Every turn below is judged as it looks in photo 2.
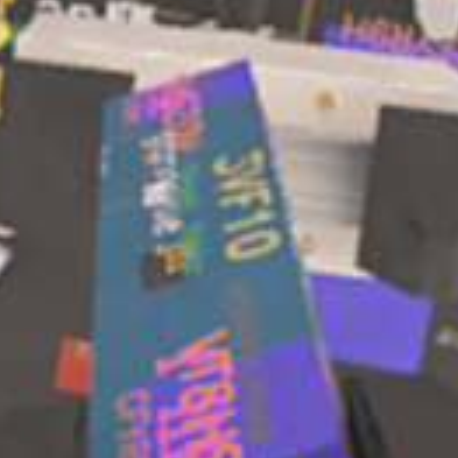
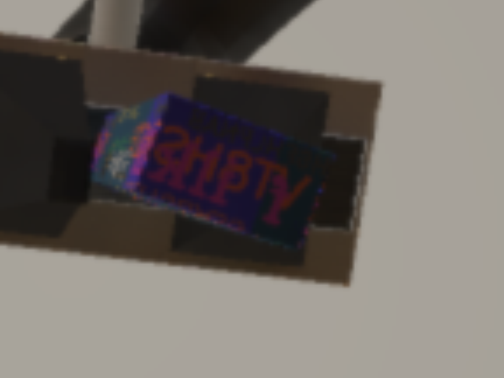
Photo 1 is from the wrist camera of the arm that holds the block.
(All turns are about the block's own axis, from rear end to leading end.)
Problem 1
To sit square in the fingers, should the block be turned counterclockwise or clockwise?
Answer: Counterclockwise
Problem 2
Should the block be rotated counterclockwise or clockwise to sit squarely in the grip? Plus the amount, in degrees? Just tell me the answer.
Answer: 13° counterclockwise
